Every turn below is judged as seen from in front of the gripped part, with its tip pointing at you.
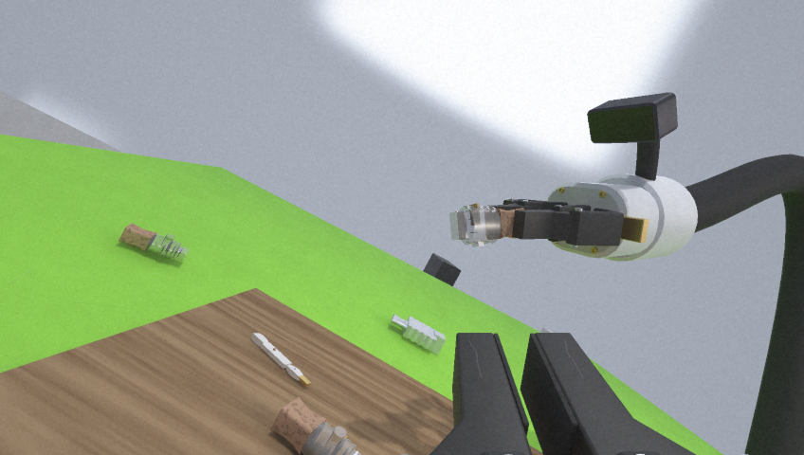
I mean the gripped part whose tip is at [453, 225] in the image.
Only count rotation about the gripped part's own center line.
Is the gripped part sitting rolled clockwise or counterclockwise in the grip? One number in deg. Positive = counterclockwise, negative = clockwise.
15
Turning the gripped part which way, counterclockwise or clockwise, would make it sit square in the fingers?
Clockwise
